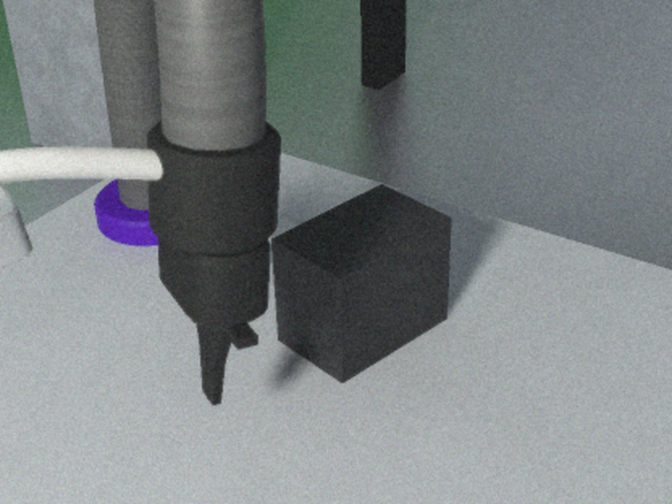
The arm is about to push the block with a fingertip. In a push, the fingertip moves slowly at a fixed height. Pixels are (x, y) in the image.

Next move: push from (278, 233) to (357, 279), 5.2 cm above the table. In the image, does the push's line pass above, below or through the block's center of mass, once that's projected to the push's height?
Below it

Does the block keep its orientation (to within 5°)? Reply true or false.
false
